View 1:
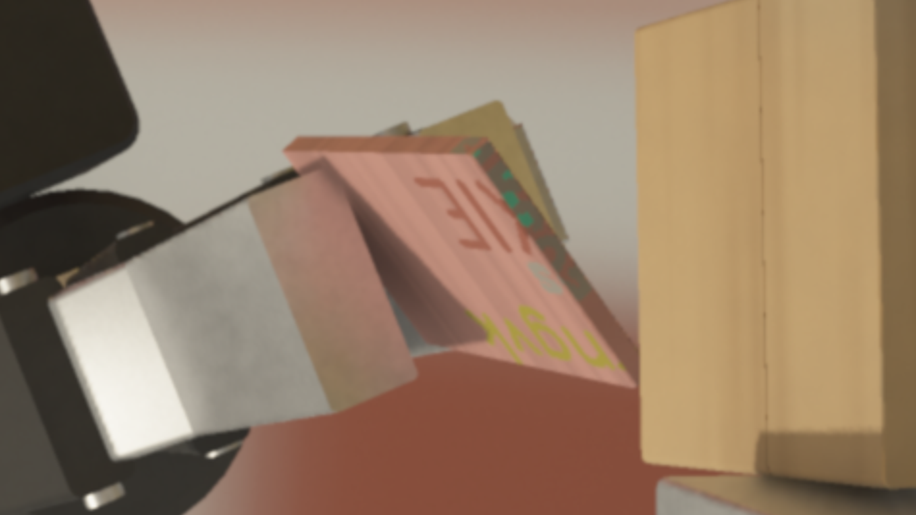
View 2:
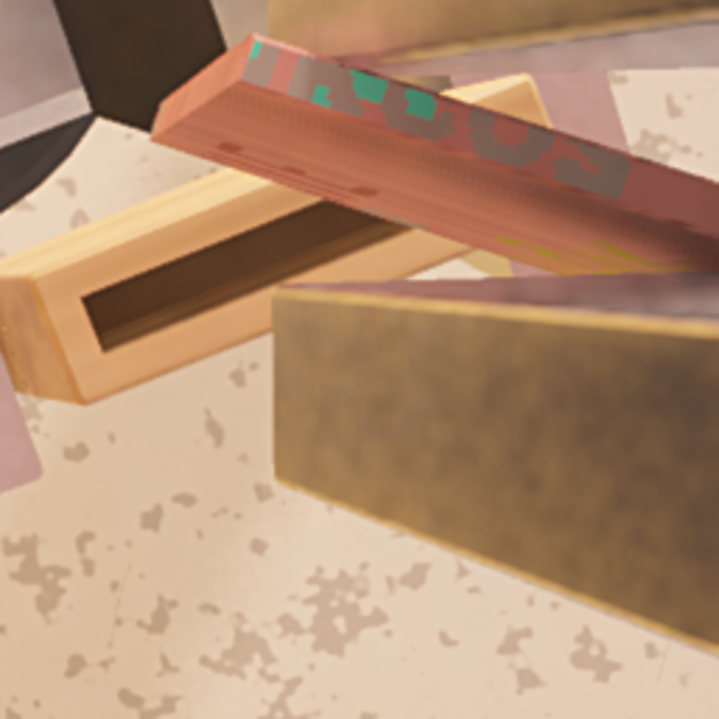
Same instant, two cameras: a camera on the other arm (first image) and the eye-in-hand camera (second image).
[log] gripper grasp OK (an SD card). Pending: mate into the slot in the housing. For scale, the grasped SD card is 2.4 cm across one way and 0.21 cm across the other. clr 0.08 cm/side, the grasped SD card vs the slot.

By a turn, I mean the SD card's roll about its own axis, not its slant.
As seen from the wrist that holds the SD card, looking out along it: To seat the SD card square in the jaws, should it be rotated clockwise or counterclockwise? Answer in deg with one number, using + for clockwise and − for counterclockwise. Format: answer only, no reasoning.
-20.5
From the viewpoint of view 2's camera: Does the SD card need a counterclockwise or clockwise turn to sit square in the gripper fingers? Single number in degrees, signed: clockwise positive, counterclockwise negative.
-20.5
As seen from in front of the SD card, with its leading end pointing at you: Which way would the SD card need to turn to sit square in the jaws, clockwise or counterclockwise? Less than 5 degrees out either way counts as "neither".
Clockwise
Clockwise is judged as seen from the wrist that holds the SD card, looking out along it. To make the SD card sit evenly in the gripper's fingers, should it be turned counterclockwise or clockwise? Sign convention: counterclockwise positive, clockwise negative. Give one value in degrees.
+20.5
